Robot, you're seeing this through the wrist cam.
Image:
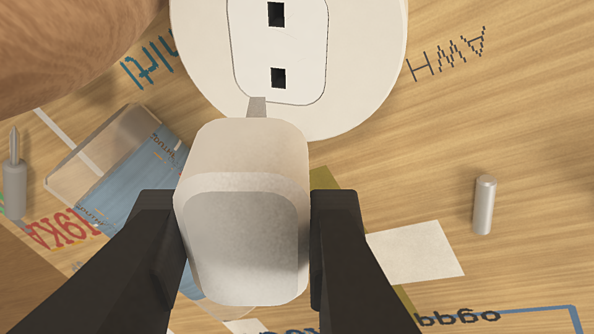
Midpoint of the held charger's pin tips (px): [261, 141]
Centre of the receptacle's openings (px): [277, 48]
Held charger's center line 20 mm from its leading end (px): [254, 187]
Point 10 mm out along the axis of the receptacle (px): [268, 59]
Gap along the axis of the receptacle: 37.0 mm
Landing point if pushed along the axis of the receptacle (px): [293, 83]
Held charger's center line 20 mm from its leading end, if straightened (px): [235, 186]
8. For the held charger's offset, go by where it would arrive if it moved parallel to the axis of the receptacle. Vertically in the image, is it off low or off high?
Low
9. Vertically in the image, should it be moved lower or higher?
Higher
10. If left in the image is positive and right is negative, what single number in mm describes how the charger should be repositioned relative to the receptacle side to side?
+5.5 mm
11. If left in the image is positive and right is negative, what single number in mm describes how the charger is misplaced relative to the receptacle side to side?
-5.5 mm
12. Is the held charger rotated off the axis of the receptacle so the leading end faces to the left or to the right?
Left
